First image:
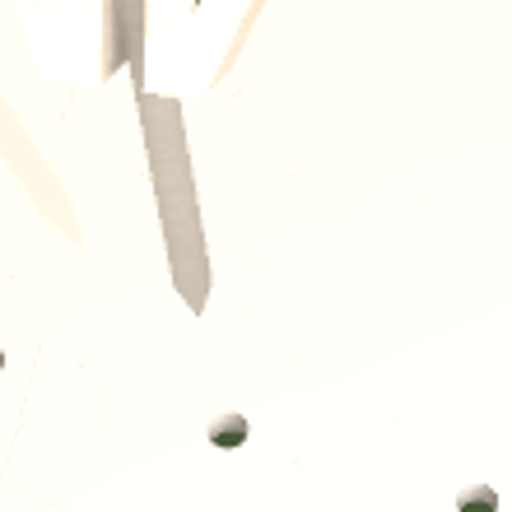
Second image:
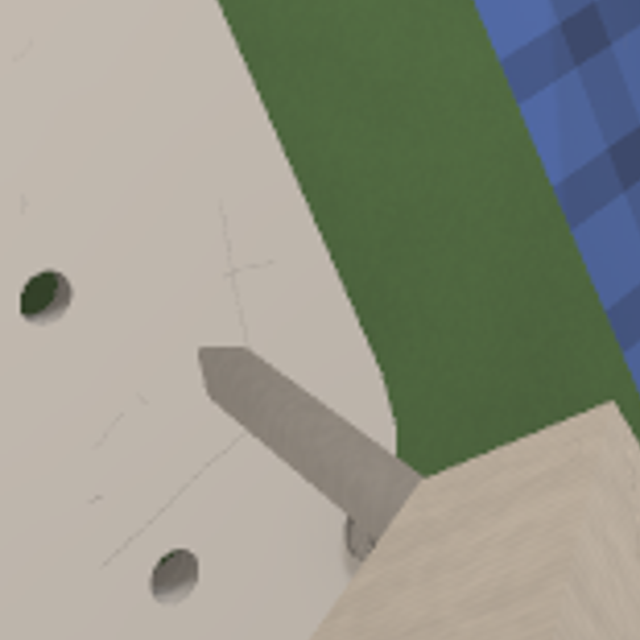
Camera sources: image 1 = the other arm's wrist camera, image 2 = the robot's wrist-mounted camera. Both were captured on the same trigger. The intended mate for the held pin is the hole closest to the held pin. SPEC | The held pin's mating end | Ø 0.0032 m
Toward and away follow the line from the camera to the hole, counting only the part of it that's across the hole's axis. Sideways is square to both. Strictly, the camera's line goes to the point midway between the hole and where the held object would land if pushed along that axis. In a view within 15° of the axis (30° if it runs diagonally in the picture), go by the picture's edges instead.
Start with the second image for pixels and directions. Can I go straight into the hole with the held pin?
Not yet. Swing the held pin's back end 3 deg toward the top of the picture, pivoting on its tip. Move the held pin 2.0 mm toward the bottom of the picture and 0.9 mm to the near side. Then push it straight in.
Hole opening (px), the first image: (227, 430)
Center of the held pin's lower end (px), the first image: (198, 313)
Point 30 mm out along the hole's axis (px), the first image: (200, 251)
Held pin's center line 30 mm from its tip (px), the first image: (156, 90)
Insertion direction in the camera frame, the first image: [0.03, 0.44, 0.90]
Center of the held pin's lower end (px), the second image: (201, 351)
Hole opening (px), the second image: (45, 298)
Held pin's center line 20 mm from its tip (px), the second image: (352, 470)
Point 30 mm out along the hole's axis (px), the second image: (211, 403)
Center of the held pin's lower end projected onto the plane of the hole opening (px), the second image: (73, 277)
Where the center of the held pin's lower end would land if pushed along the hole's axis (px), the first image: (221, 451)

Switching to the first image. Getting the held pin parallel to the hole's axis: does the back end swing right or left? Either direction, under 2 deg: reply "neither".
neither
